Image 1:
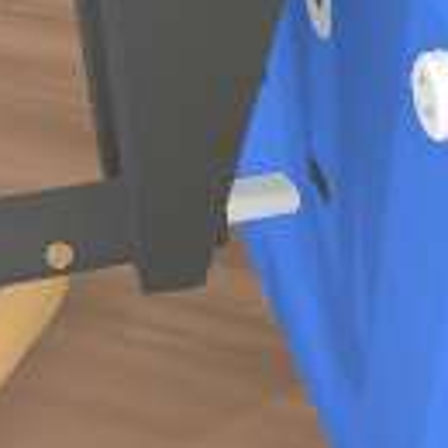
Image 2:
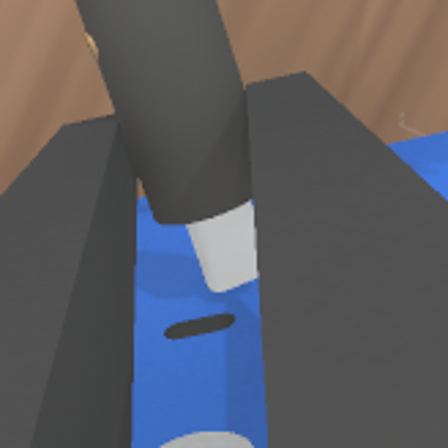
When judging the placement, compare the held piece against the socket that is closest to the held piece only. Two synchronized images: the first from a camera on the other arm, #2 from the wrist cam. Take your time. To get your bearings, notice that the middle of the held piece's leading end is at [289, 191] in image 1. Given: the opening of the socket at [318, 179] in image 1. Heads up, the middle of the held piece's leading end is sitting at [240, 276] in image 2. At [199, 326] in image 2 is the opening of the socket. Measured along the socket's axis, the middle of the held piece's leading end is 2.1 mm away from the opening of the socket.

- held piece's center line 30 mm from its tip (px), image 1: [25, 237]
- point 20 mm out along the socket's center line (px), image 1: [137, 216]
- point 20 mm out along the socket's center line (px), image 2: [149, 131]
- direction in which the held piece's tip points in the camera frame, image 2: [0.30, 0.89, 0.35]
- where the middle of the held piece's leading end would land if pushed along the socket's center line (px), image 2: [245, 295]
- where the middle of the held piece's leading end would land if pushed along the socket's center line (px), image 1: [307, 187]

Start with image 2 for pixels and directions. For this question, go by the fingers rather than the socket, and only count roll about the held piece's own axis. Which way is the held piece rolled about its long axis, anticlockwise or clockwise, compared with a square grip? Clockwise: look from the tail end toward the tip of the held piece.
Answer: anticlockwise

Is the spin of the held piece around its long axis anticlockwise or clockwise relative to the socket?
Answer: anticlockwise

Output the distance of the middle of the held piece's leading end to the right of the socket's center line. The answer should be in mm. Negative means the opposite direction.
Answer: +5.0

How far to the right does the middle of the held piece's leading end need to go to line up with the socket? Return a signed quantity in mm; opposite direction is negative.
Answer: -5.0

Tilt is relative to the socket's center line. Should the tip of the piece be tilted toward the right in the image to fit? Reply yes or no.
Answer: no

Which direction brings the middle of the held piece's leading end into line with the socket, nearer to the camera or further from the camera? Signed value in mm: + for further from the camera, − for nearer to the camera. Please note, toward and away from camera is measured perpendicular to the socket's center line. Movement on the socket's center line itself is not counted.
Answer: -4.1

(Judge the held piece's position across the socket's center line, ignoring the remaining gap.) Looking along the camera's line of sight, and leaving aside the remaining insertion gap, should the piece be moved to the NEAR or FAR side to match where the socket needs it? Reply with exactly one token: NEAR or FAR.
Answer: NEAR

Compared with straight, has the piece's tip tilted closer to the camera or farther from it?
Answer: Farther from the camera.

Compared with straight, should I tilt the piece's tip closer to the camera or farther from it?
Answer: Closer to the camera.

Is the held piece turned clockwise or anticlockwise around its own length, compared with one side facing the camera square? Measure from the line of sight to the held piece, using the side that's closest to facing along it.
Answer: anticlockwise

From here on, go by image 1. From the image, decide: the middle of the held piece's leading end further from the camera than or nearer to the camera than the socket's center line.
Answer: further
